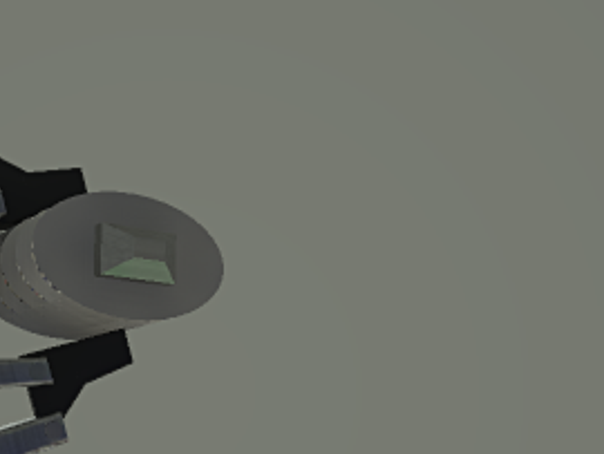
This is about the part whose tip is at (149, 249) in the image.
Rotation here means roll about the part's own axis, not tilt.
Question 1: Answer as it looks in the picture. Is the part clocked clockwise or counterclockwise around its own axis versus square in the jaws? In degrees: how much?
clockwise, 19°
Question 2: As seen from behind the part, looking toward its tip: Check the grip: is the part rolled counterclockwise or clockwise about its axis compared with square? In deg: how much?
counterclockwise, 19°
